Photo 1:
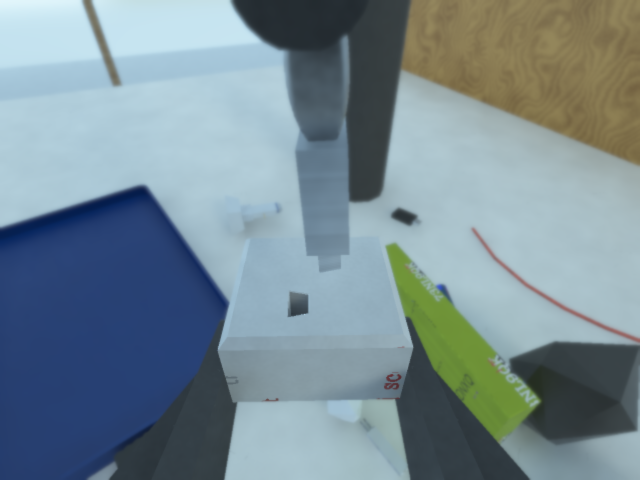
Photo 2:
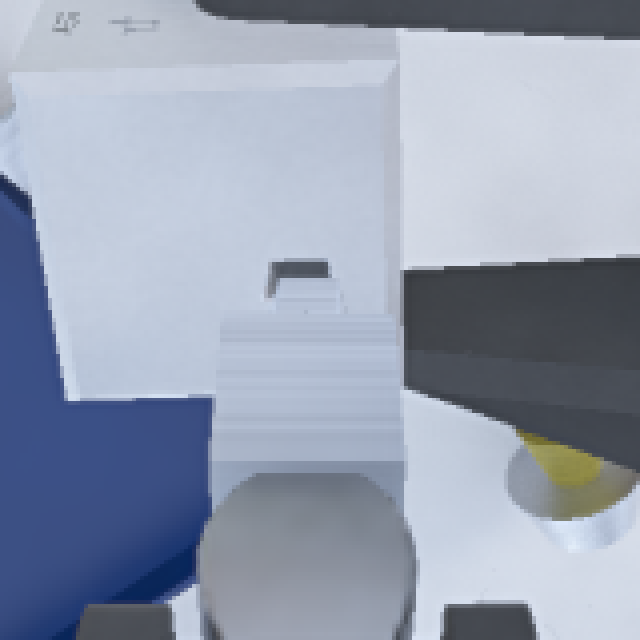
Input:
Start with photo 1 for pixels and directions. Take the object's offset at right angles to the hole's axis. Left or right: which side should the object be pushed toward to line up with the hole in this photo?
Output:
left

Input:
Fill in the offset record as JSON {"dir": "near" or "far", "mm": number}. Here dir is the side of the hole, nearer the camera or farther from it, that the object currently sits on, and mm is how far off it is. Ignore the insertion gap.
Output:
{"dir": "near", "mm": 1}

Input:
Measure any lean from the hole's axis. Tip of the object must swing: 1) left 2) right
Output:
1

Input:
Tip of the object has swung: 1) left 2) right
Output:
2

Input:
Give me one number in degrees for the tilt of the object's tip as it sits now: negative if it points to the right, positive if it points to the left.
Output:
-4°
